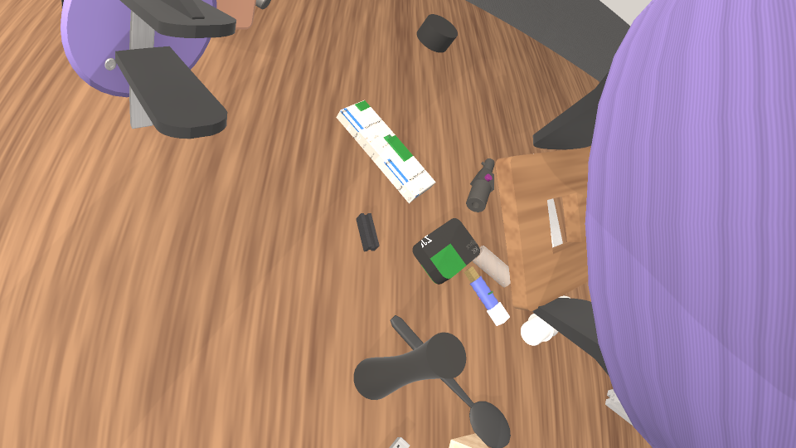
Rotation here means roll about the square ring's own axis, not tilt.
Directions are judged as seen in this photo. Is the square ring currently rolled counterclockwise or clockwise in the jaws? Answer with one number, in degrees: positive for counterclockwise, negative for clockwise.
11

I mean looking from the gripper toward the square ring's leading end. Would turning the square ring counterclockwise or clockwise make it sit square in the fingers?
Clockwise

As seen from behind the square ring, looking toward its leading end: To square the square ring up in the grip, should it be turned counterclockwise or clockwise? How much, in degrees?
Clockwise, 11°

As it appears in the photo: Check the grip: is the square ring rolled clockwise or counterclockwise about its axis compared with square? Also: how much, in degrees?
Counterclockwise, 11°
